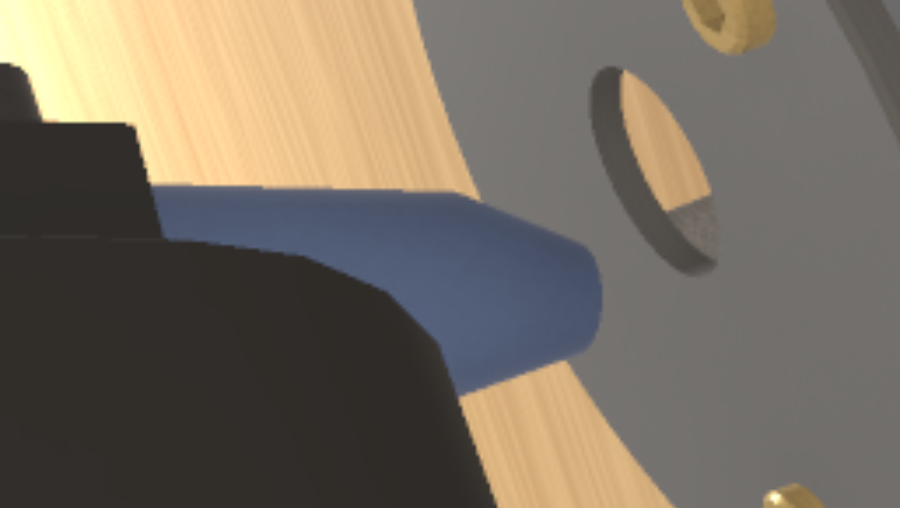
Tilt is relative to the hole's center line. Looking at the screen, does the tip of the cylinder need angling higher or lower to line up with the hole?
Higher
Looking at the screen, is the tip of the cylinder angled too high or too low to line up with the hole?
Too low
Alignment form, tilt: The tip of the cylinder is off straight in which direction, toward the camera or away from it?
The tip is off straight by 11° away from the camera.
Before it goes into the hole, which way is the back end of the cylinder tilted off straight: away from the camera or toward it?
The back end is tilted 11° toward the camera.
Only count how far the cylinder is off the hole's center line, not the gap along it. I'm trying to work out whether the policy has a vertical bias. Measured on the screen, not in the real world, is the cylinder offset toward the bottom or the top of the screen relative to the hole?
Bottom
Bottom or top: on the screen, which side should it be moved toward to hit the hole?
top
